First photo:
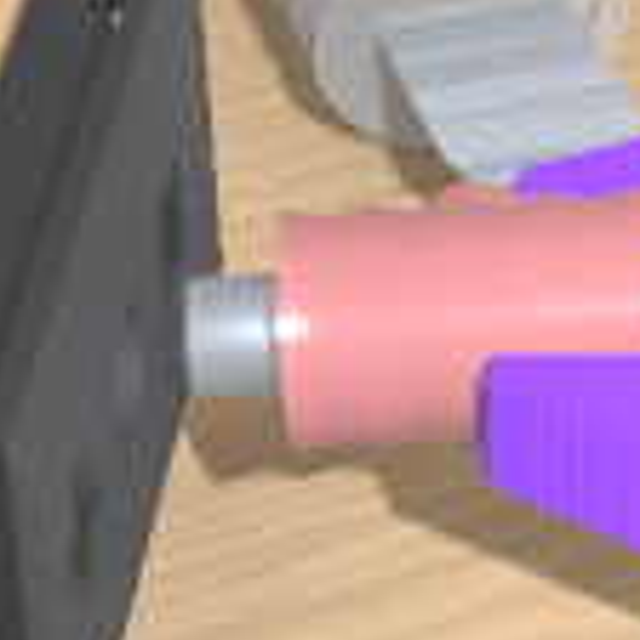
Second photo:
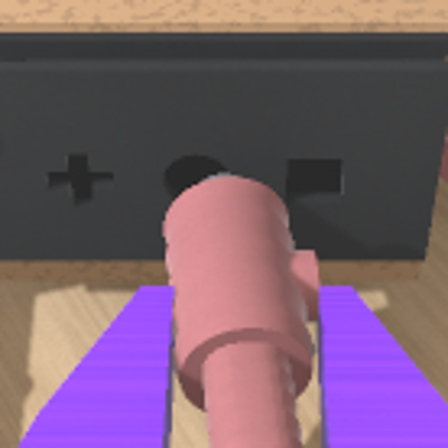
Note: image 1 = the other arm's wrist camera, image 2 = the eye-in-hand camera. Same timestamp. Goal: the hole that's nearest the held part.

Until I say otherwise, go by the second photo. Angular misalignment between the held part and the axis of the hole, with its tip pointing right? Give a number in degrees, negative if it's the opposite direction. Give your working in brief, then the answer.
Tip at (222, 196)
30 mm back along its center line: (242, 347)
If it were straight, that would be at (218, 357)
The difference has a component of 23.1 px right
At about 8.12 px/mm, that's 23.1 / 8.12 = 2.8 mm
Its rear end leans asin(2.8 / 30) = 5° that way, so its tip points left
Final answer: -5

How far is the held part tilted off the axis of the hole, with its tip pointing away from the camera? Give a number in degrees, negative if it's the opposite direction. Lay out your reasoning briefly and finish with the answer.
If it were straight, the held part would be seen about 41° from end-on
It's seen about 38° from end-on
Its rear end leans 41 - 38 = 3° toward the camera, so its tip points away from the camera
Final answer: +3

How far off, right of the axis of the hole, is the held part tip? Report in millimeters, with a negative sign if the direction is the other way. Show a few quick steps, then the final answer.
Tip at (222, 196), hole at (196, 181)
Gap along the axis ≈ 3.8 mm
Pushed straight in, it lands at (223, 179)
Its miss has a component of 26.0 px right
Scale that way ≈ 6.89 px/mm
Offset = 26.0 / 6.89 = 3.8 mm
Final answer: +3.8

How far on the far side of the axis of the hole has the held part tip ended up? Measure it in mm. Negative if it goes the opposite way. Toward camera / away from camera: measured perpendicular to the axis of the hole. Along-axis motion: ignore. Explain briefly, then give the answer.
The second photo: tip at (222, 196), hole at (196, 181)
The first photo: tip at (192, 337), hole at (129, 371)
Let g be the gap along the axis, d the offset away from the second photo's camera, and s the offset to the right in the second photo
s ≈ 3.8 mm
In the second photo it looks 2.0 mm out along the axis: 0.65 g + 0.76 d - 0.01 s = 2.0
In the first photo it looks 4.2 mm out along the axis: 0.98 g + 0.11 d + 0.15 s = 4.2
Solving: g = 3.8 mm, d = -0.5 mm
Final answer: -0.5
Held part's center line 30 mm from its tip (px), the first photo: (621, 310)
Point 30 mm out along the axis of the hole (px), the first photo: (562, 388)
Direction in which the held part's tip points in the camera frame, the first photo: [-1.00, 0.06, 0.00]
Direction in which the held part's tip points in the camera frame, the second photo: [-0.09, -0.67, 0.74]
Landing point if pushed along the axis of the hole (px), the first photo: (138, 335)

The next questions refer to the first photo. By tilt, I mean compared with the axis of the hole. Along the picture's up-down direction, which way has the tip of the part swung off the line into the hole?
Downward

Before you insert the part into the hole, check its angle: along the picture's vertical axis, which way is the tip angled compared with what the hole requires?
Down

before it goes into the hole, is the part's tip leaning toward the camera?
yes
